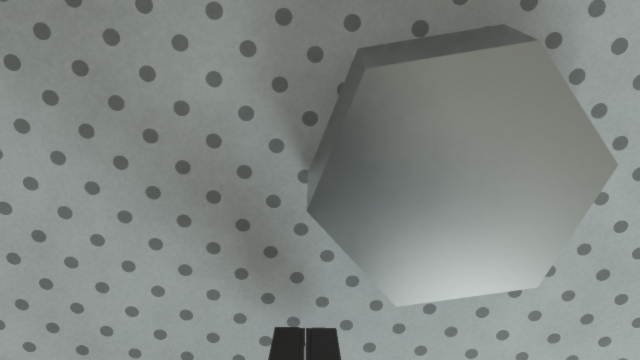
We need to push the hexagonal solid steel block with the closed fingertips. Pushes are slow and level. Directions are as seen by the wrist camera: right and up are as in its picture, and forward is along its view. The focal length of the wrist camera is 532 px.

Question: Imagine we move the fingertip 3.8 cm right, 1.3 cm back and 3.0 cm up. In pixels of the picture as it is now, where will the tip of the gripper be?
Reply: (492, 223)

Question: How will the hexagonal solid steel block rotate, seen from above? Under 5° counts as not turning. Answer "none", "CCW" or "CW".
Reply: CCW
